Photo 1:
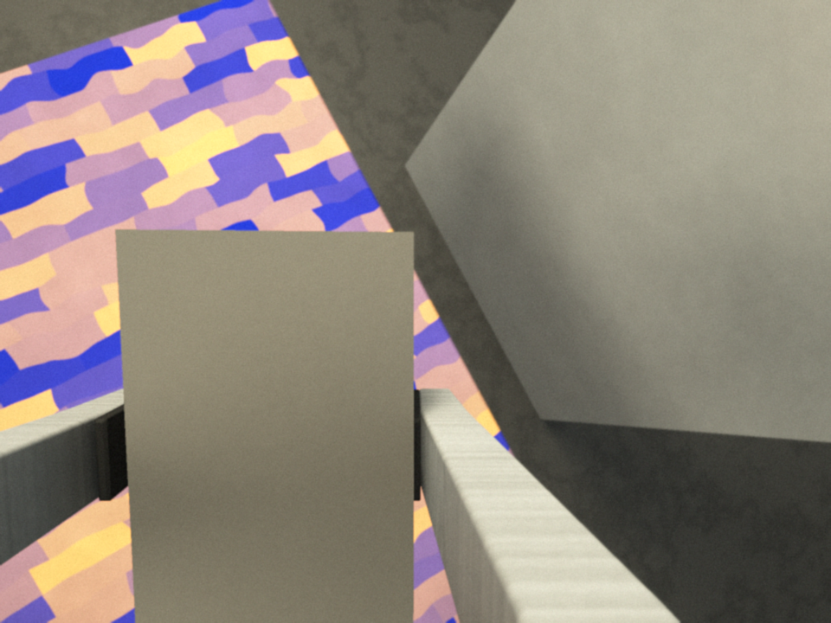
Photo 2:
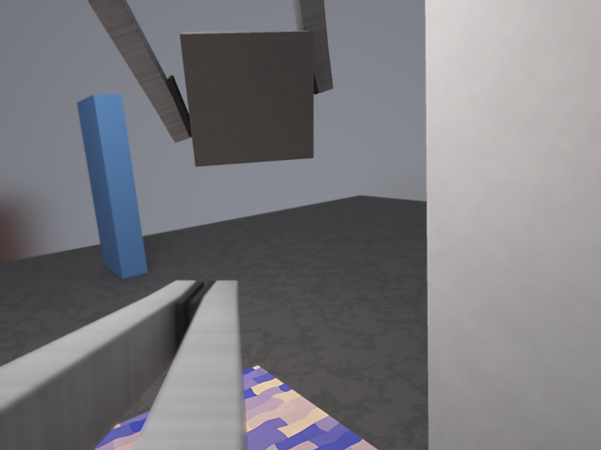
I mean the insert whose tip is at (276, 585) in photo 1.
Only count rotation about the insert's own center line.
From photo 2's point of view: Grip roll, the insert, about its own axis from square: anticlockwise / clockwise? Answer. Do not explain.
clockwise
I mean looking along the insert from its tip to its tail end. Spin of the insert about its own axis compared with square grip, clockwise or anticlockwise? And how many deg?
15.6° clockwise
